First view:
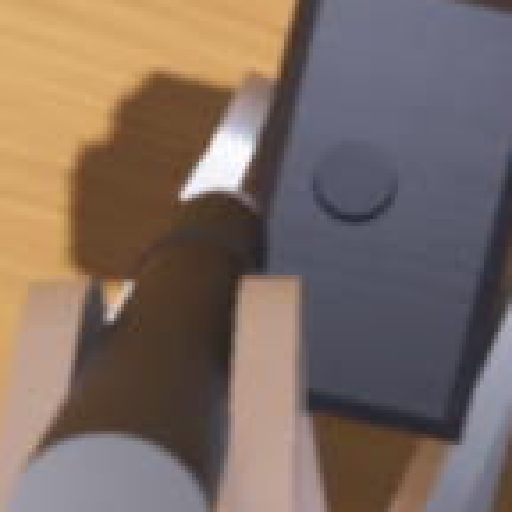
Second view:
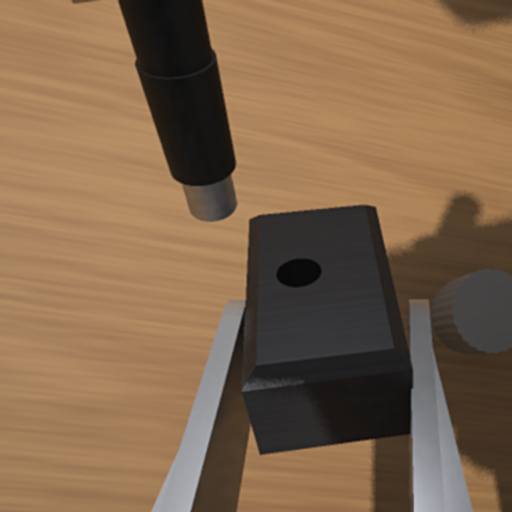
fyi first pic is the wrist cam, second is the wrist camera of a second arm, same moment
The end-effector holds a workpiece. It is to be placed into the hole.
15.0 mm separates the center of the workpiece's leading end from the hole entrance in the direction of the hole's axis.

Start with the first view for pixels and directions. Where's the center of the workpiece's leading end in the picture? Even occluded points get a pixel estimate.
(220,224)
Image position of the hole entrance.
(354,182)
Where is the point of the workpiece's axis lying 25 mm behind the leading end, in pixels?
(186,318)
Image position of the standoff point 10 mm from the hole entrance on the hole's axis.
(354,194)
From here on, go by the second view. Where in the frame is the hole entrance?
(299,272)
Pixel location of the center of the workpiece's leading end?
(213,207)
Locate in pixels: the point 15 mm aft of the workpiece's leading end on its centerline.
(185,96)
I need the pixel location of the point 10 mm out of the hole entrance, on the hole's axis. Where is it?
(290,215)
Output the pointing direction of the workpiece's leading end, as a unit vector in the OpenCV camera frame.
[-0.02, 0.67, 0.74]
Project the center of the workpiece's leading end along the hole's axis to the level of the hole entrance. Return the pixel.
(236,297)
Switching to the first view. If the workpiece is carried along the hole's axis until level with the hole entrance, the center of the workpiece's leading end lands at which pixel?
(235,204)
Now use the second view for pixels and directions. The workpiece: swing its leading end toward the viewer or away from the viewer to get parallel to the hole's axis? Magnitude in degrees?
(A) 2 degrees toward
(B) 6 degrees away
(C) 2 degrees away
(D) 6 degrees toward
D
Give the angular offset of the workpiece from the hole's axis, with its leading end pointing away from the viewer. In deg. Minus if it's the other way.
6
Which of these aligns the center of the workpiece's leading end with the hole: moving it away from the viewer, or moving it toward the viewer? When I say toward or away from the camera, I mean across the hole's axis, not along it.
away
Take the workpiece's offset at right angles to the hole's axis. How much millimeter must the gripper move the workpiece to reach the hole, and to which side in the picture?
9 mm to the right
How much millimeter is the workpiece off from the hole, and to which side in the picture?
9 mm to the left
